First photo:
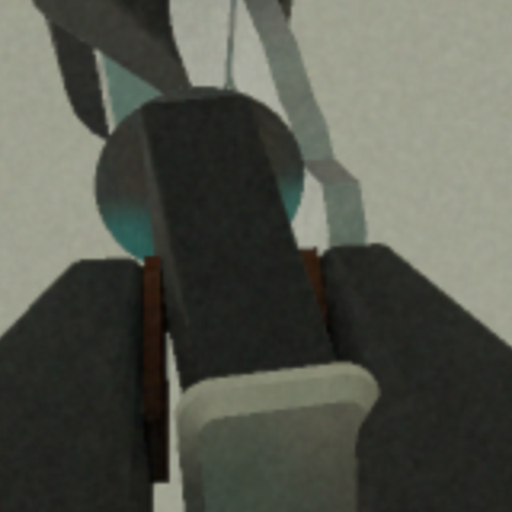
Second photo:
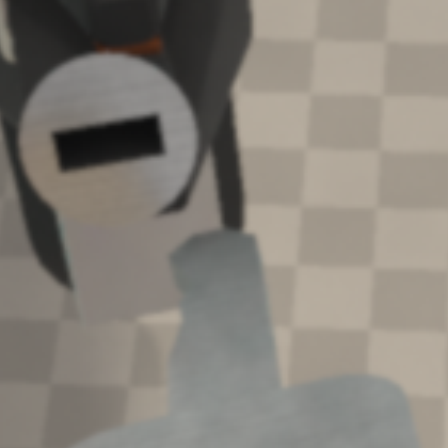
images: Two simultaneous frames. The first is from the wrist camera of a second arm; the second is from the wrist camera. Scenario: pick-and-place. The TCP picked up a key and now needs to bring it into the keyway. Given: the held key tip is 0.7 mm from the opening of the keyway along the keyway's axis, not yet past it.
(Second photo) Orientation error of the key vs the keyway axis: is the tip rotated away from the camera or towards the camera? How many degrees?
away, 4°
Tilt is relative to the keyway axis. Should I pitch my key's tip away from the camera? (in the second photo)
No.
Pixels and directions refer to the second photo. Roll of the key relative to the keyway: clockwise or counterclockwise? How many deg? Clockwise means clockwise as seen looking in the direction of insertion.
counterclockwise, 6°
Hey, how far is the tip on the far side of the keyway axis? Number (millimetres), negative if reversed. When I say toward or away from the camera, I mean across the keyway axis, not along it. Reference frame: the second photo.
+10
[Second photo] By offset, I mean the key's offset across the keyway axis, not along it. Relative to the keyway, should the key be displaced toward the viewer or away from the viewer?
Toward the viewer
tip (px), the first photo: [346, 248]
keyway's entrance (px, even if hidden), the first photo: [201, 184]
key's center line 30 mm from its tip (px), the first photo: [251, 32]
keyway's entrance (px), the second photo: [109, 143]
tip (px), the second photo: [211, 247]
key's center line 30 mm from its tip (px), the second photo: [228, 424]
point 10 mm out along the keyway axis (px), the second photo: [122, 198]
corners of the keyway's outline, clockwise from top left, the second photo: [50, 131], [159, 112], [166, 154], [59, 173]
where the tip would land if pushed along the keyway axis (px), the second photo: [210, 243]
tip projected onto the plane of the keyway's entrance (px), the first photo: [348, 254]
